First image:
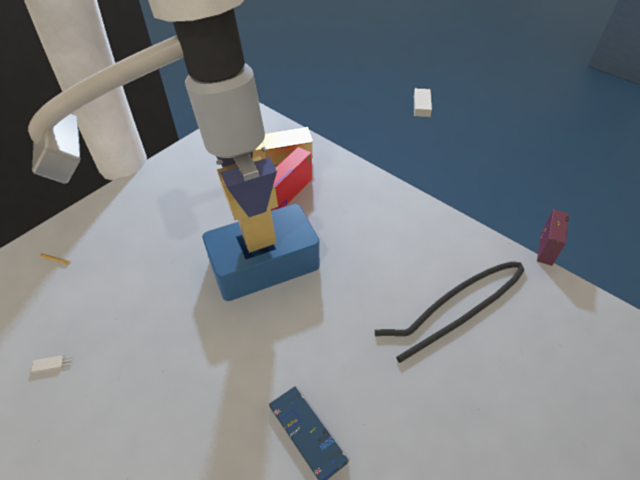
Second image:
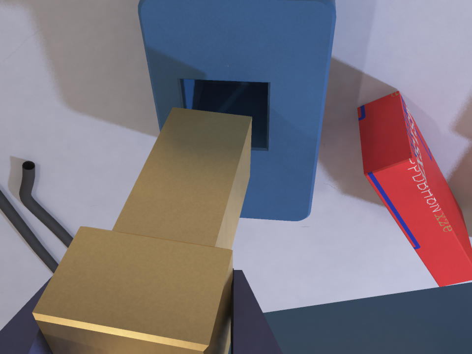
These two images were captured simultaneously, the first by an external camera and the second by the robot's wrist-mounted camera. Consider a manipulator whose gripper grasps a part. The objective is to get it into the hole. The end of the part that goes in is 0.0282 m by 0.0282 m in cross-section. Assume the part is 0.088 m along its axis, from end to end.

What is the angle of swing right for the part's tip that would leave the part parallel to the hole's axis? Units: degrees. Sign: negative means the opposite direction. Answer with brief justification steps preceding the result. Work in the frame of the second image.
Tip at [212, 143]
50 mm back along its center line: [174, 249]
If it were straight, that would be at [189, 257]
The difference has a component of 16.0 px left
At about 3.4 px/mm, that's 16.0 / 3.4 = 4.7 mm
Its rear end leans asin(4.7 / 50) = 5° that way, so its tip points right
So: -5

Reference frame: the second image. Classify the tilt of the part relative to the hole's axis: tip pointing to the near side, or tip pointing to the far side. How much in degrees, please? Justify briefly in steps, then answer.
Tip at [212, 143]
50 mm back along its center line: [174, 249]
If it were straight, that would be at [189, 257]
The difference has a component of 3.7 px to the near side
At about 1.89 px/mm, that's 3.7 / 1.89 = 2.0 mm
Its rear end leans asin(2.0 / 50) = 2° that way, so its tip points to the far side
So: Far side, 2 deg

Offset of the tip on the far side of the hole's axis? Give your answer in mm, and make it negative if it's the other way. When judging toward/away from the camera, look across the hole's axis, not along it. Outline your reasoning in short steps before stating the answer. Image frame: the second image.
The second image: tip at [212, 143], hole at [225, 116]
The first image: tip at [258, 236], hole at [255, 242]
Let g be the gap along the axis, d the offset away from the second image's camera, and s the offset to the right in the second image
s ≈ -2.6 mm
In the second image it looks 10.3 mm out along the axis: 0.65 g + 0.76 d + 0.01 s = 10.3
In the first image it looks 3.7 mm across the axis (right is positive): 1.0 d = 3.7
Solving: g = 11.6 mm, d = 3.7 mm
So: +3.7

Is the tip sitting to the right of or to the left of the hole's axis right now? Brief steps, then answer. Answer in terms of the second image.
Tip at [212, 143], hole at [225, 116]
Gap along the axis ≈ 11.6 mm
Pushed straight in, it lands at [217, 122]
Its miss has a component of 6.8 px left
Scale that way ≈ 2.64 px/mm
Offset = 6.8 / 2.64 = 2.6 mm
So: Left
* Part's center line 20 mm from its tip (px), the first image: [255, 225]
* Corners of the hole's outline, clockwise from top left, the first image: [236, 236], [265, 227], [275, 249], [245, 259]
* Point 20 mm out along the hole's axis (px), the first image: [253, 229]
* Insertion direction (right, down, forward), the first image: [0.00, 0.64, 0.77]
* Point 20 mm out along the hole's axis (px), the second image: [218, 153]
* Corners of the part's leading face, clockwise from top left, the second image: [172, 107], [252, 116], [249, 176], [178, 166]
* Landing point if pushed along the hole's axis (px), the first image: [259, 244]

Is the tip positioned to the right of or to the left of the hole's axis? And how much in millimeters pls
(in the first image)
Right, 3.7 mm
